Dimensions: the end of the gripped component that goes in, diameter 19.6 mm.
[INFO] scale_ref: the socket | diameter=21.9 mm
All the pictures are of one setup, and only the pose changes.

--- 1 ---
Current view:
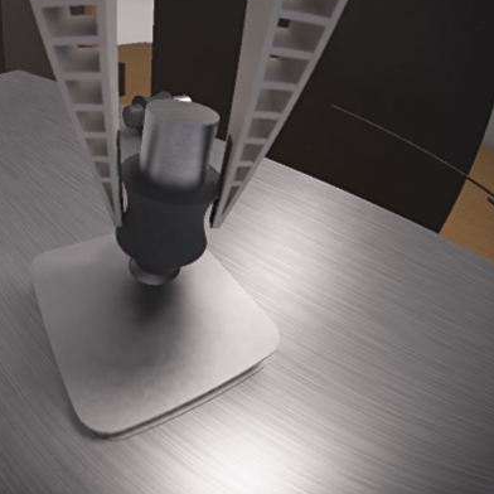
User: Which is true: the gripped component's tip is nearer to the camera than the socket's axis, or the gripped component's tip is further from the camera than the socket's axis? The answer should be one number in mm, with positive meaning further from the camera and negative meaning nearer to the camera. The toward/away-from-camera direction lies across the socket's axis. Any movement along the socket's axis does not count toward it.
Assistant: -1.5
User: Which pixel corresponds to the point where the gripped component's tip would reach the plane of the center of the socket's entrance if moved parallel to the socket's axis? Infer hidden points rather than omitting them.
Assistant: [157, 267]

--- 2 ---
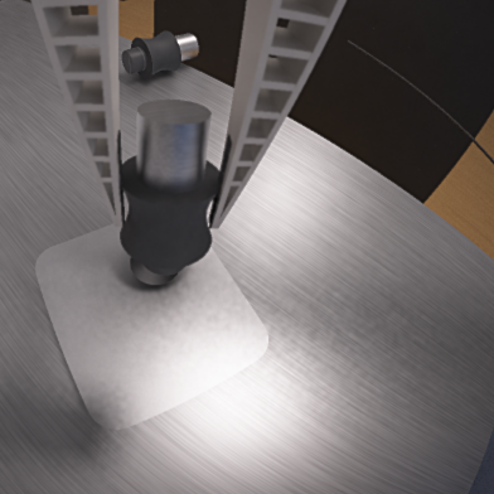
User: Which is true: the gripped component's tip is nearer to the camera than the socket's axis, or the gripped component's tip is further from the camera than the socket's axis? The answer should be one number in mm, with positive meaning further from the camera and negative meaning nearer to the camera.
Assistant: -1.9
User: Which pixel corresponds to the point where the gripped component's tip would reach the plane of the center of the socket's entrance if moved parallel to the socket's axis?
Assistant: [163, 265]

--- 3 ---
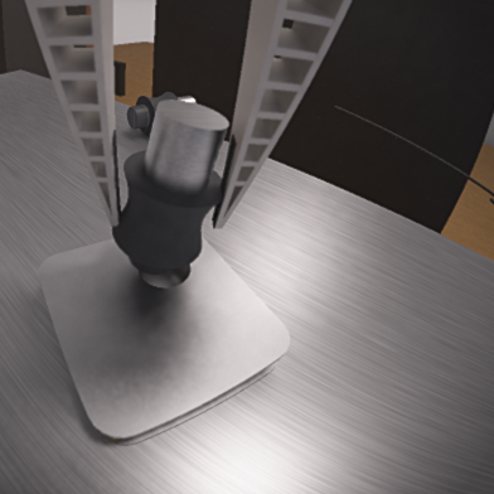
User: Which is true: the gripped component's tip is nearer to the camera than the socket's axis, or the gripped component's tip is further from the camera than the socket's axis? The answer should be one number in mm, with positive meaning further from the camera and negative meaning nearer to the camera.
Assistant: -0.3
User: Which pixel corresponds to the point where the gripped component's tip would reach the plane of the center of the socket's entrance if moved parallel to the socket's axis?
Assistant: [150, 267]

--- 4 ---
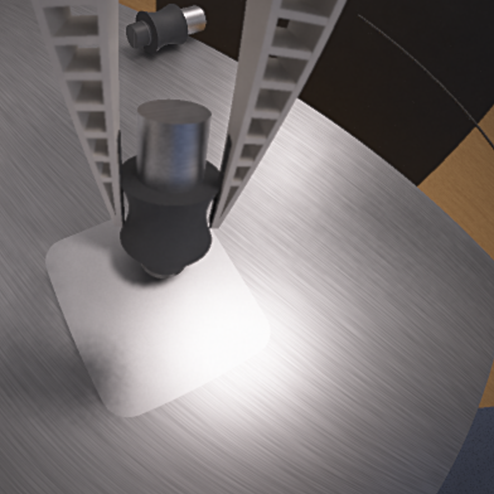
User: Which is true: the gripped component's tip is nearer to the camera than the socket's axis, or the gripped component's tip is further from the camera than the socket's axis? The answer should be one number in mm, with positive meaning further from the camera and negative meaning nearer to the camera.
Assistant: -4.8
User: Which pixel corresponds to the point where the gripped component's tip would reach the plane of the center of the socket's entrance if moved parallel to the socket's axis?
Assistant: [163, 264]

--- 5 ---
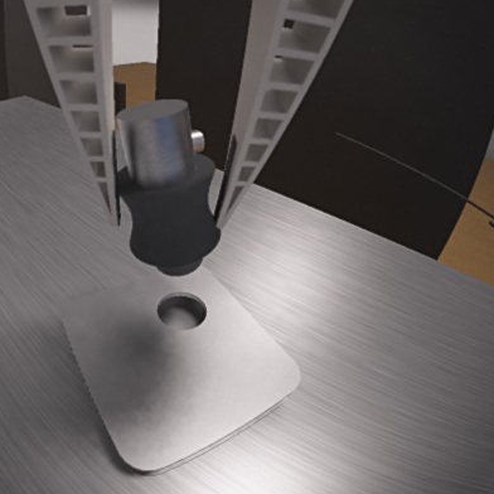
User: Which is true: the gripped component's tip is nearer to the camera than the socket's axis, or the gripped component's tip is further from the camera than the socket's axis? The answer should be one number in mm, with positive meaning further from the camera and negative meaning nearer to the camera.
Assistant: 5.2
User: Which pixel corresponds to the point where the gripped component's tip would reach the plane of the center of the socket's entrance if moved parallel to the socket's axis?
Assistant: [174, 300]

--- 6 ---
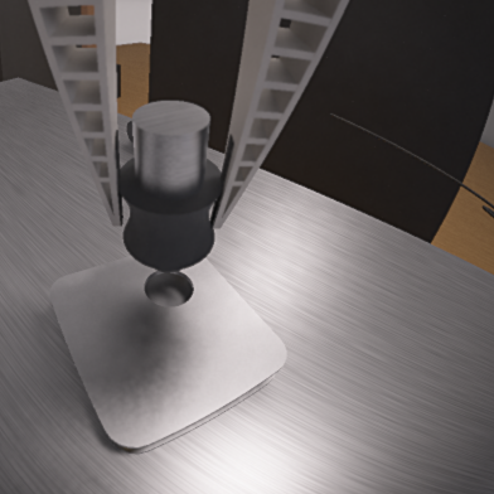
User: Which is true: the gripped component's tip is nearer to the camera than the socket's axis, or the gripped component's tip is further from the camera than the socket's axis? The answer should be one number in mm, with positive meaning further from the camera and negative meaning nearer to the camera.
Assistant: 2.2
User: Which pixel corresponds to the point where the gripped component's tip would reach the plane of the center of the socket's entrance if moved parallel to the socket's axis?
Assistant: [166, 283]

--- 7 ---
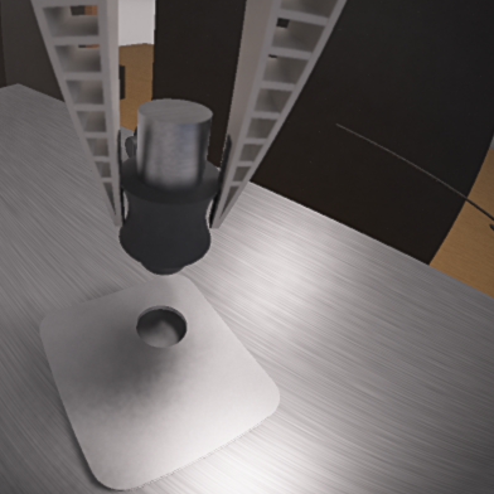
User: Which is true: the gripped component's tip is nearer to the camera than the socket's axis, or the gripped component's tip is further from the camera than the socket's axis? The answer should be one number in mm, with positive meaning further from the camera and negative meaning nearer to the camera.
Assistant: 15.3
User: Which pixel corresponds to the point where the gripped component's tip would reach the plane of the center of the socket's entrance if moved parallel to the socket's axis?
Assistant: [160, 297]

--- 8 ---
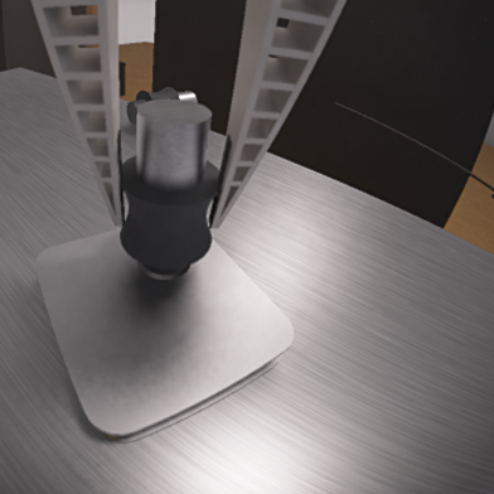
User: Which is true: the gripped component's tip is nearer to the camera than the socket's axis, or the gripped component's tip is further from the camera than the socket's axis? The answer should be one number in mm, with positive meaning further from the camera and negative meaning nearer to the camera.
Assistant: 0.0
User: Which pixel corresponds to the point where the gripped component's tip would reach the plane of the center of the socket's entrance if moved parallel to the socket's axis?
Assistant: [164, 259]
